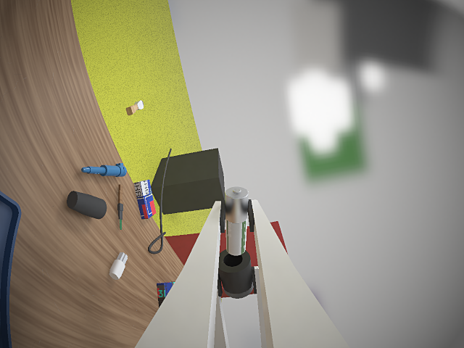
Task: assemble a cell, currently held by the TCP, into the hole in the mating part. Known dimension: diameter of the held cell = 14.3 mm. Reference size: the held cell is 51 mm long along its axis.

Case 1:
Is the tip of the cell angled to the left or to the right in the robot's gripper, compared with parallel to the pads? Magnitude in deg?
2° left
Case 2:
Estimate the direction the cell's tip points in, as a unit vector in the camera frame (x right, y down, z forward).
[0.00, 0.90, 0.44]
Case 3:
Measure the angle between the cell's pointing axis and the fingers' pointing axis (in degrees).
88
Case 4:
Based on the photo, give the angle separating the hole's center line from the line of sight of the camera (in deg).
43
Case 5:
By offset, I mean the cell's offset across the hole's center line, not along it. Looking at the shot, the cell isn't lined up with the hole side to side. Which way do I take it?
Left
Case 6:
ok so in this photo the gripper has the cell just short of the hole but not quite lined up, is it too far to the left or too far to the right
too far to the right
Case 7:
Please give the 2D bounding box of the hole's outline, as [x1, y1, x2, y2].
[223, 252, 242, 266]
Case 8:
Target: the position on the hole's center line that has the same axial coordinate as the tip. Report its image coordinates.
(231, 249)
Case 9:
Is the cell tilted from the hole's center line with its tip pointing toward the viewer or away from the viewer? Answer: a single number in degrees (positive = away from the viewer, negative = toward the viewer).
+3
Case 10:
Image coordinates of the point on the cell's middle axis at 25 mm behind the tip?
(236, 223)
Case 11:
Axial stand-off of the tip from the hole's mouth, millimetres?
11.4 mm
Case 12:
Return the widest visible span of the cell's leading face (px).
19
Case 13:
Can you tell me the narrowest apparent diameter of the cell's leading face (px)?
14
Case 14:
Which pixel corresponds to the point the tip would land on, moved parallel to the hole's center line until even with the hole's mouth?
(237, 258)
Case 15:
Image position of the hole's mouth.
(233, 259)
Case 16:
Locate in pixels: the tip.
(235, 248)
